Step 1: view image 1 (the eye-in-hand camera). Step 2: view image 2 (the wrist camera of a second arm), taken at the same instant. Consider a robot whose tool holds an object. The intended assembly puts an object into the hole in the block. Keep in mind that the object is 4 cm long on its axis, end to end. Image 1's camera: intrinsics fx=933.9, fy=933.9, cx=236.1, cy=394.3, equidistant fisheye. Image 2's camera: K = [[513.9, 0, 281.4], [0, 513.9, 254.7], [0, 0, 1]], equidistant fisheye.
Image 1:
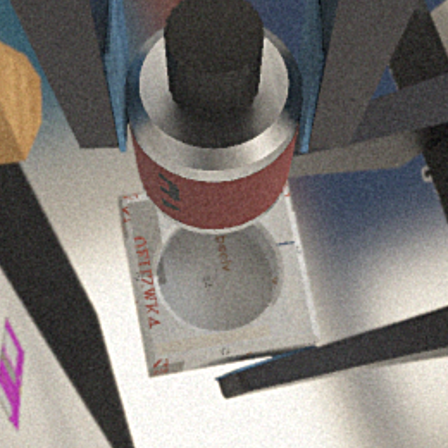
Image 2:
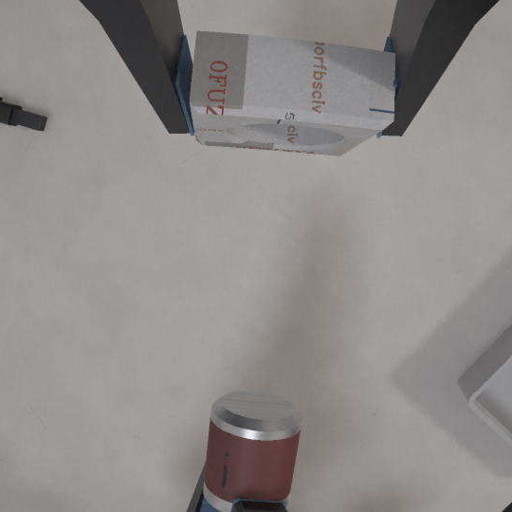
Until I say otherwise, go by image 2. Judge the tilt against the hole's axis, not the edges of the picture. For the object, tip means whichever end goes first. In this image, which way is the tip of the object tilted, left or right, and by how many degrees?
Right, 4 degrees
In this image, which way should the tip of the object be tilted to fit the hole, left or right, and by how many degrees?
Left, 4 degrees
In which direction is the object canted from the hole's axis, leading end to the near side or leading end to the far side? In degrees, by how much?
Near side, 4°
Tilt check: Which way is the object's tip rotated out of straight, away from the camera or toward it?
The tip is rotated 4° toward the camera.
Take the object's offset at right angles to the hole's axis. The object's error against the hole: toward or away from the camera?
Away
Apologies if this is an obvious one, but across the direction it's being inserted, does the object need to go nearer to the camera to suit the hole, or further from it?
nearer
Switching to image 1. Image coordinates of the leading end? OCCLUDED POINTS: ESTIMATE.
(213, 168)
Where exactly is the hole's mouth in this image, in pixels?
(218, 270)
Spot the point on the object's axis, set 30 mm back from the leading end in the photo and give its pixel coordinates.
(213, 73)
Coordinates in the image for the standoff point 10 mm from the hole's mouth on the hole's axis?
(222, 258)
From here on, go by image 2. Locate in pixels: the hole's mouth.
(285, 138)
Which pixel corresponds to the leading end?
(258, 404)
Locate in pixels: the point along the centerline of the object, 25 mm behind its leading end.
(246, 491)
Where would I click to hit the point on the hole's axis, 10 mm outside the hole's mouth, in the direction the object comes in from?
(282, 182)
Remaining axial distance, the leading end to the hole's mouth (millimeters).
62.1 mm
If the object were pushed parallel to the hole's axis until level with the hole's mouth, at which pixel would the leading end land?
(273, 142)
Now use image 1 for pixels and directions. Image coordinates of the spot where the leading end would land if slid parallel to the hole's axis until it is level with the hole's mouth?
(189, 266)
